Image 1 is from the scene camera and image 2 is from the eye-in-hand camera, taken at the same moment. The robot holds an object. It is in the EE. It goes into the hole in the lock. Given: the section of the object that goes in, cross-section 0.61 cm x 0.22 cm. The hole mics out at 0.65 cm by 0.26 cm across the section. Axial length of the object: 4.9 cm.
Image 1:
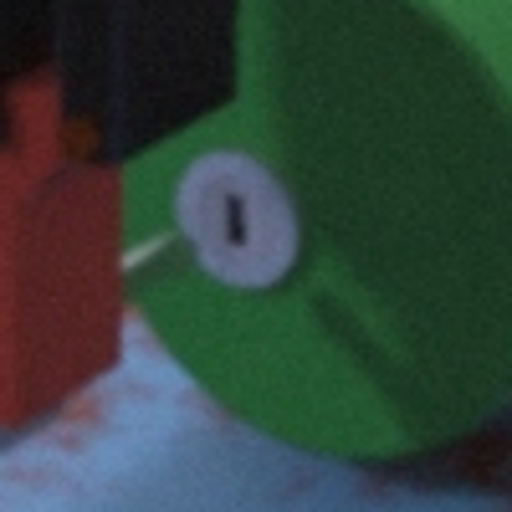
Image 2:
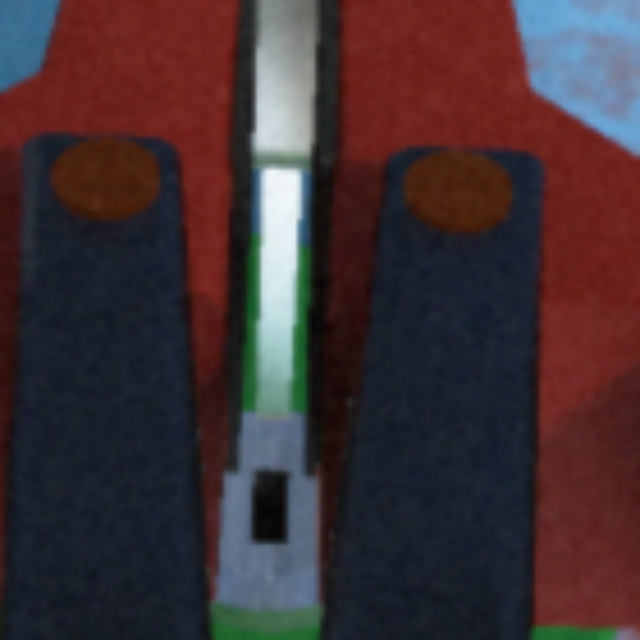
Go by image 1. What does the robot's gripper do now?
It's lined up and straight, so slide it straight in.
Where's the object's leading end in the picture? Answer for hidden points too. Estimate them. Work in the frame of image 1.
[191, 246]
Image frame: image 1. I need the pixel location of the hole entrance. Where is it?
[236, 220]
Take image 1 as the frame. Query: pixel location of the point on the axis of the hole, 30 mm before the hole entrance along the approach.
[97, 305]
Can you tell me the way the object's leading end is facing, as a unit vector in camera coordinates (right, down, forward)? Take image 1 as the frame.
[0.58, -0.44, 0.68]
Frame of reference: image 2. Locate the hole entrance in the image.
[270, 506]
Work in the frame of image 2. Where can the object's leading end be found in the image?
[273, 409]
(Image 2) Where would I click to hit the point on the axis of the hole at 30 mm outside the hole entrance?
[281, 185]
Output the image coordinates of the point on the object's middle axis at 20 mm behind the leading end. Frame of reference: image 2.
[281, 187]
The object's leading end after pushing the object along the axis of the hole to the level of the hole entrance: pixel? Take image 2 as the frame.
[269, 508]
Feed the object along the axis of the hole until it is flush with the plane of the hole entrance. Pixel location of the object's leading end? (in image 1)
[236, 219]
